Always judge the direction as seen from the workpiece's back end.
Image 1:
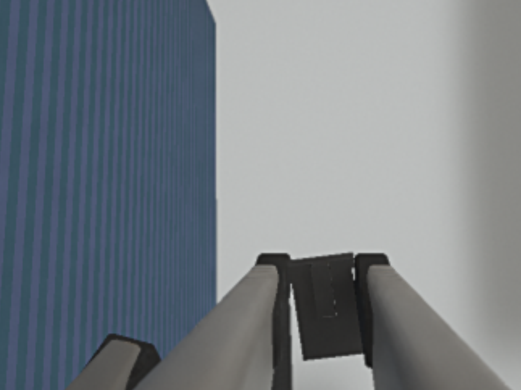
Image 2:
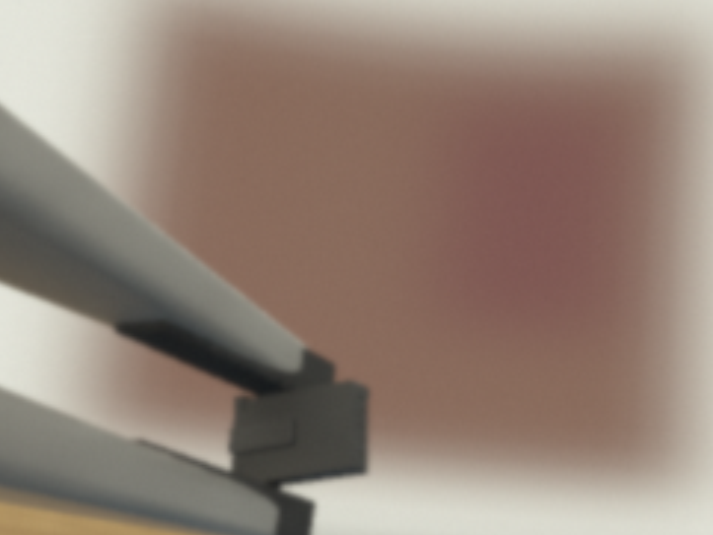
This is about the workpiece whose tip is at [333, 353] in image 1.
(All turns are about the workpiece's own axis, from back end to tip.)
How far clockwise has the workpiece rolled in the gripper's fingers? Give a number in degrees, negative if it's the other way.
2

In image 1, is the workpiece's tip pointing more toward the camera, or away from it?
Away
